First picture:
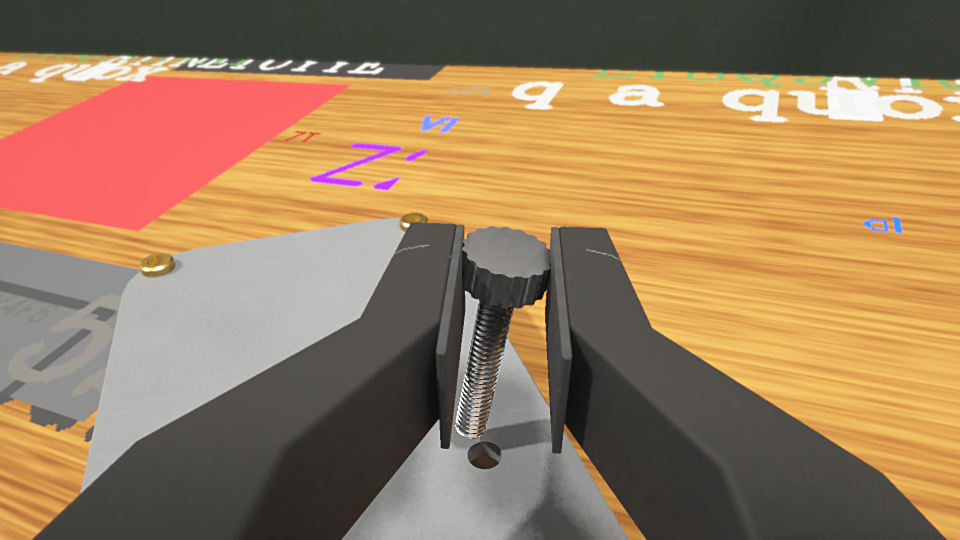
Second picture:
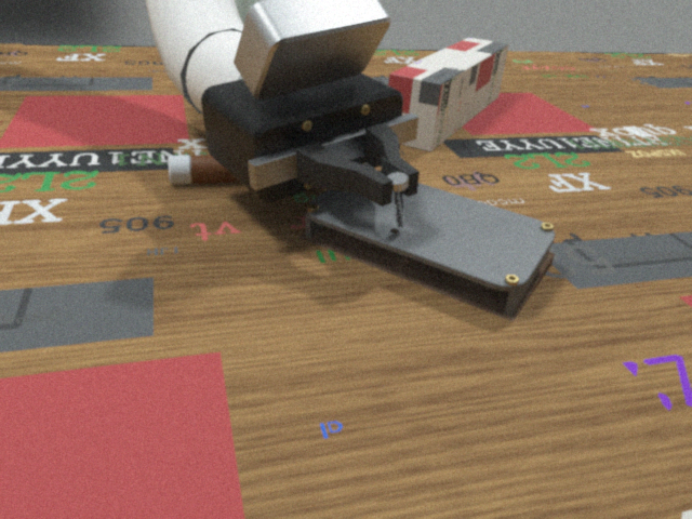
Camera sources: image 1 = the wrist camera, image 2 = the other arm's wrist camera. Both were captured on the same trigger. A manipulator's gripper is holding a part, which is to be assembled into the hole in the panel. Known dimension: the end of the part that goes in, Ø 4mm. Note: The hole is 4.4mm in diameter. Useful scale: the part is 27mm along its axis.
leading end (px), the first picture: (470, 427)
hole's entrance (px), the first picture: (484, 455)
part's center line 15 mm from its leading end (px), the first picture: (489, 337)
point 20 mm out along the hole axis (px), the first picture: (485, 332)
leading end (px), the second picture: (400, 225)
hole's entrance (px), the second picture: (394, 230)
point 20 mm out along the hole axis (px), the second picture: (397, 194)
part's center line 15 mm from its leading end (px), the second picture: (398, 199)
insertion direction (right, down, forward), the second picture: [-0.01, 0.81, 0.59]
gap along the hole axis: 3 mm
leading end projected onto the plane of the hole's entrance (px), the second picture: (400, 231)
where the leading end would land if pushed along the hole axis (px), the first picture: (470, 444)

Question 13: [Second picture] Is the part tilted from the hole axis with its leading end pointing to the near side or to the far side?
far side

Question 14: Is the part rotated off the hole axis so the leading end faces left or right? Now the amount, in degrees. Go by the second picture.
7 degrees right

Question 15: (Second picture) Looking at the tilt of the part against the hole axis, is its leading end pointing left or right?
right

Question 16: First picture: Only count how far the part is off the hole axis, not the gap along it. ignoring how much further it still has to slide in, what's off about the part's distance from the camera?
it's too far

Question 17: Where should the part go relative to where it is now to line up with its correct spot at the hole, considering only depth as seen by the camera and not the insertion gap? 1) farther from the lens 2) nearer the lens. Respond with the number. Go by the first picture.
2
